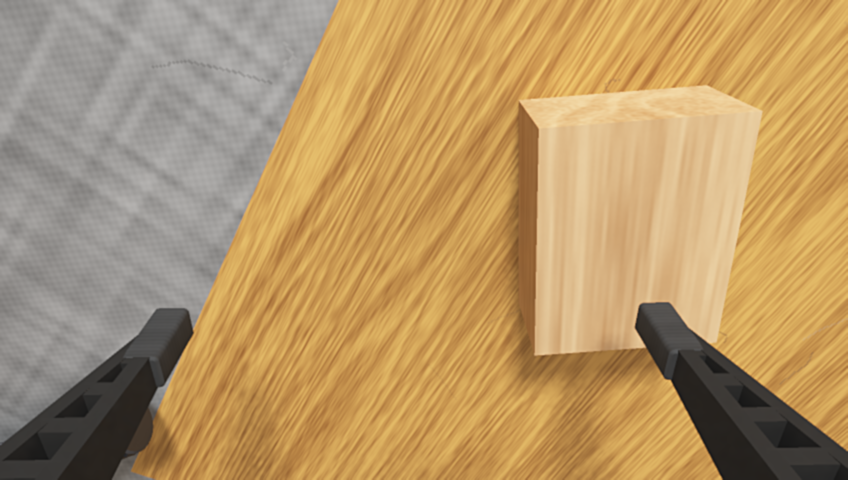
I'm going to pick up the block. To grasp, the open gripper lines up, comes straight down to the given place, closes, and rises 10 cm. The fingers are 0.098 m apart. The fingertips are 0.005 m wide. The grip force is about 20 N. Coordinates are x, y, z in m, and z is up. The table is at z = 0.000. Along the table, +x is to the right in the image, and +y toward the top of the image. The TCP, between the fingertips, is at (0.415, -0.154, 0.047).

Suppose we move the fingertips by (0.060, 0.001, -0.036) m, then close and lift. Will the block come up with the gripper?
Yes.
